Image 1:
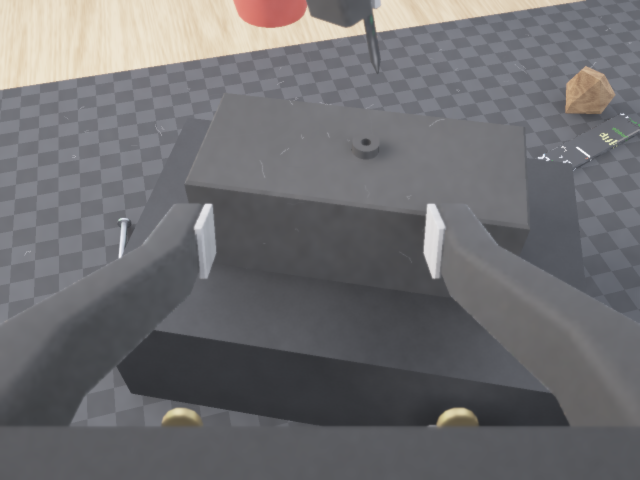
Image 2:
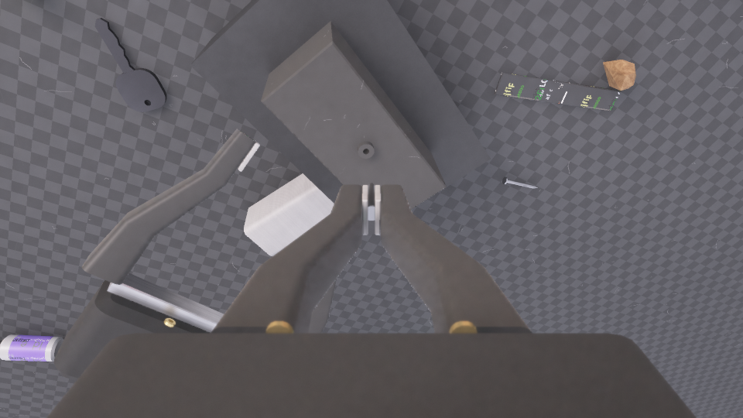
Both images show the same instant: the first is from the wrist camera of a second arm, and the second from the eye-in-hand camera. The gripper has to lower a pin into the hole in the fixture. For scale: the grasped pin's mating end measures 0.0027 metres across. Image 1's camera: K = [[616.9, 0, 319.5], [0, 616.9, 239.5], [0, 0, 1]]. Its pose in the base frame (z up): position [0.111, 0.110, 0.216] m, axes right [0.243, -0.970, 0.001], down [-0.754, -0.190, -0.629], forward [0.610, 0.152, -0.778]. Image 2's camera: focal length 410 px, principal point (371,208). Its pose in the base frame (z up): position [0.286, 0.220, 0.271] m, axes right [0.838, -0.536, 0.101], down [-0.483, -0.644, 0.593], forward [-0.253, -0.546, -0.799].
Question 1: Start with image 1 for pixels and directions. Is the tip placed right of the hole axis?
Yes
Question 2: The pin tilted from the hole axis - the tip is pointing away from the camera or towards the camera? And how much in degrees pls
Towards, 3 degrees
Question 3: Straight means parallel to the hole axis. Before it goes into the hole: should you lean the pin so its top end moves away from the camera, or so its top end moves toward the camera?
toward
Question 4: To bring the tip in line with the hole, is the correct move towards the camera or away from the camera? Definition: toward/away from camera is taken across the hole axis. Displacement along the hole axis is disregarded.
Away
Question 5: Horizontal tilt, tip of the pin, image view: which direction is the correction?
Left
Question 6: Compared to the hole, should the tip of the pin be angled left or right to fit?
Left.
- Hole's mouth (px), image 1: (365,142)
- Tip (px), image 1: (377,73)
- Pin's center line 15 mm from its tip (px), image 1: (368,20)
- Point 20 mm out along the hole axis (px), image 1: (370,86)
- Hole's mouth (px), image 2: (366,151)
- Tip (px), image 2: (371,182)
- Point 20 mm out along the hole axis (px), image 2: (370,172)
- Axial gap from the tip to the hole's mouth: 25 mm
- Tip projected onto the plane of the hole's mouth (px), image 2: (366,155)
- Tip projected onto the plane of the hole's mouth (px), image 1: (371,145)
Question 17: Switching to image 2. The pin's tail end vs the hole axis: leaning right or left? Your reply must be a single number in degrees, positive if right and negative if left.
-4
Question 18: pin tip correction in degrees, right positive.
-4
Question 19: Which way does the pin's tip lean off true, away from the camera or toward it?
Away
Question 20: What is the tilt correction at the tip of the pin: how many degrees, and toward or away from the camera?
13° toward the camera
